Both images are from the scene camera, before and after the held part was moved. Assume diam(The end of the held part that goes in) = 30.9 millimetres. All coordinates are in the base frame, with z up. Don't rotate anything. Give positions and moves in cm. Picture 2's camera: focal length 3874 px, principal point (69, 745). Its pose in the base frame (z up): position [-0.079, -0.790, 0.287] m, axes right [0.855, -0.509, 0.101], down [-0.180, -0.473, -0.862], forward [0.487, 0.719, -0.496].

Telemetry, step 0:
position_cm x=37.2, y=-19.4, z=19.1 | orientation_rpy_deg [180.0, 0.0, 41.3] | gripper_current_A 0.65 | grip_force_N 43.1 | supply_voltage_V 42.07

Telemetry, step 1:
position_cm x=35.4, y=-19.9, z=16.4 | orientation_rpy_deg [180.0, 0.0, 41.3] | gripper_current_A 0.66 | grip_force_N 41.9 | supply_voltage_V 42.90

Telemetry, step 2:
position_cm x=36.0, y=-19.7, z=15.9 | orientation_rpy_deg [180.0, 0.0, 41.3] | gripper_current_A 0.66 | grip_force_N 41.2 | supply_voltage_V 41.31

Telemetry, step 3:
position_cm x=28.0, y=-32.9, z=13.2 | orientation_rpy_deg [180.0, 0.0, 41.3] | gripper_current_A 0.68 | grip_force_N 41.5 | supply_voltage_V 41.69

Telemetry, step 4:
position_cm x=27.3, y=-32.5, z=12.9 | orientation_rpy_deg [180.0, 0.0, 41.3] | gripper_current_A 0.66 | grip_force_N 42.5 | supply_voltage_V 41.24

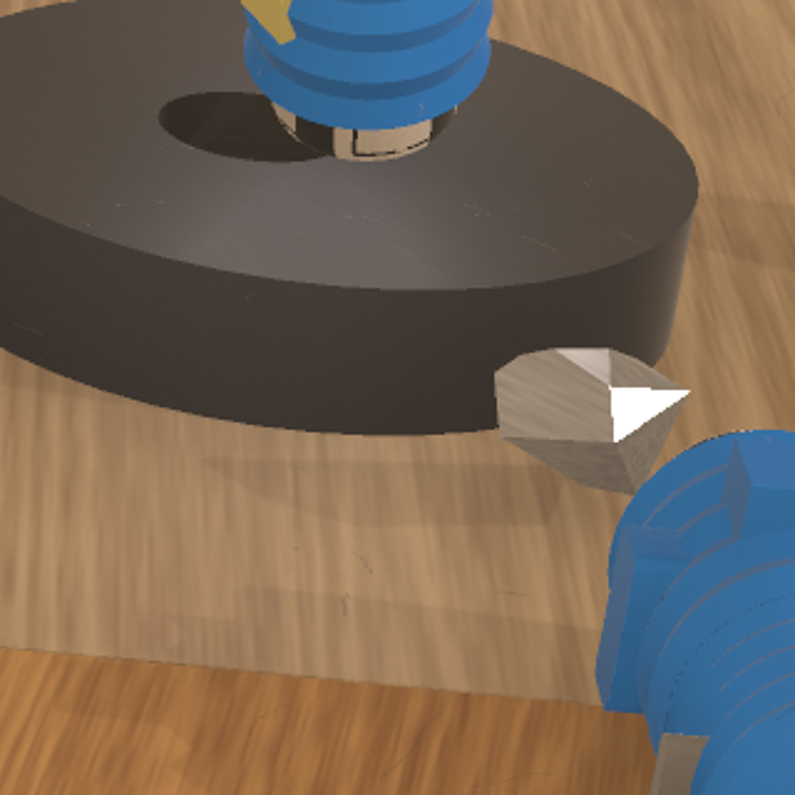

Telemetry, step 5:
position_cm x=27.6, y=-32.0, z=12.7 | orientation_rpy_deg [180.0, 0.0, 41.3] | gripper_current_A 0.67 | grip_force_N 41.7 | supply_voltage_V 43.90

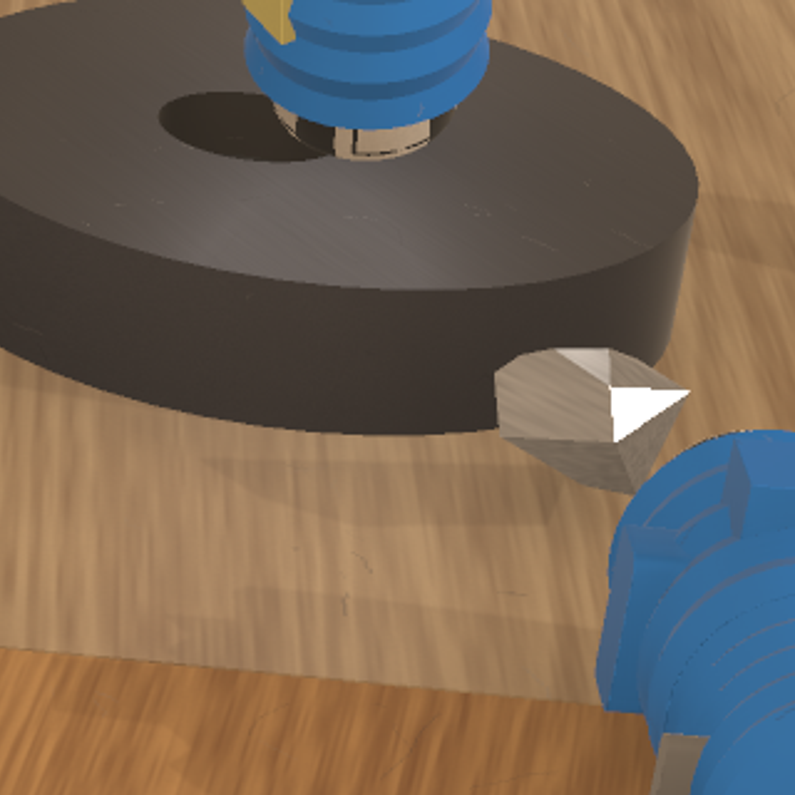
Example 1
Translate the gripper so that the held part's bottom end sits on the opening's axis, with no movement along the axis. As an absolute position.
x=25.9, y=-31.2, z=12.7

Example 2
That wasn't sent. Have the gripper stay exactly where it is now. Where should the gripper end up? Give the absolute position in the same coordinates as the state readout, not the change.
x=27.6, y=-32.0, z=12.7

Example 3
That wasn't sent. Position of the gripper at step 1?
x=35.4, y=-19.9, z=16.4
